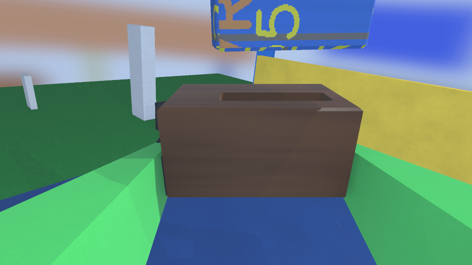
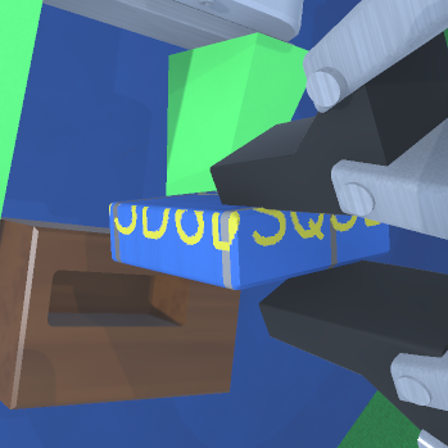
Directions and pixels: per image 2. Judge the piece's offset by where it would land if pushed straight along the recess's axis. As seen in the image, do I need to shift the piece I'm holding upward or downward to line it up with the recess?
downward
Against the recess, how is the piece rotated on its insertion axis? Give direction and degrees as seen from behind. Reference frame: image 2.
Anticlockwise 11.6°
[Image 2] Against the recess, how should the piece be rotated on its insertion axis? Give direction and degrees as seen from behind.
Clockwise 11.6°
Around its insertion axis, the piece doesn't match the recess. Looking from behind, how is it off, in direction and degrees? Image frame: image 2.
Counter-clockwise by 11.6°
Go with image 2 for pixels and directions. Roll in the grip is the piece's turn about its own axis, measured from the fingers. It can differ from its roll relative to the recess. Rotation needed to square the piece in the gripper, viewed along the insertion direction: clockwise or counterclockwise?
Counterclockwise
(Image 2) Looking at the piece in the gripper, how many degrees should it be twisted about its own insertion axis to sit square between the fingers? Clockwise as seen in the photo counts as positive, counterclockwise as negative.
-22.5°
